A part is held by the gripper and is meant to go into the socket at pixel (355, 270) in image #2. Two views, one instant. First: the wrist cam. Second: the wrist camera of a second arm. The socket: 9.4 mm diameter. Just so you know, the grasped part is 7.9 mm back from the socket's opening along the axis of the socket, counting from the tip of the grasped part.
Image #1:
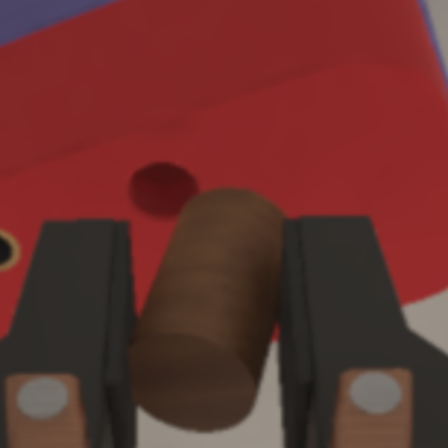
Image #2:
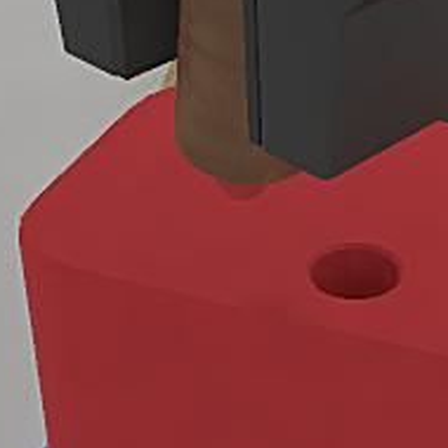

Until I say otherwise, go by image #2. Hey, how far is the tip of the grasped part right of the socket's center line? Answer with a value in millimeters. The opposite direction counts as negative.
-11.6
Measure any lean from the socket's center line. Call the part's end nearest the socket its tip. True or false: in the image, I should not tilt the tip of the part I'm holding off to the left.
True
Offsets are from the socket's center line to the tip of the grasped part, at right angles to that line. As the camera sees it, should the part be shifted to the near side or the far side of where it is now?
the near side
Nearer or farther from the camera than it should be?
farther
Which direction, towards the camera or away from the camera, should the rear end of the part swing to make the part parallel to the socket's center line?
Away
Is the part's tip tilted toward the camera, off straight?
No.
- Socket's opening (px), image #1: (162, 192)
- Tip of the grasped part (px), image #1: (248, 200)
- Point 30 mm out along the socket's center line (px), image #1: (155, 369)
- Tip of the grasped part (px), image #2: (241, 187)
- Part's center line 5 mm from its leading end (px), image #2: (245, 151)
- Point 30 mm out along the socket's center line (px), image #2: (357, 7)
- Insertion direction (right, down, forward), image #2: [-0.05, 0.81, 0.58]
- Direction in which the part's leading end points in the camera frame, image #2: [-0.18, 0.67, 0.72]
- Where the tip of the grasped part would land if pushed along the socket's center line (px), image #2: (244, 250)
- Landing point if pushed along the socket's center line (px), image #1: (246, 159)
